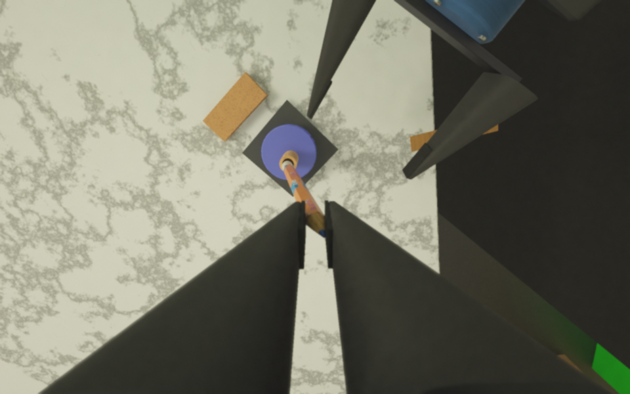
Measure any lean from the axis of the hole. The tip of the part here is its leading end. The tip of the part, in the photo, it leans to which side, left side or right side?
left

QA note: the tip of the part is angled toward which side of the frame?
Left
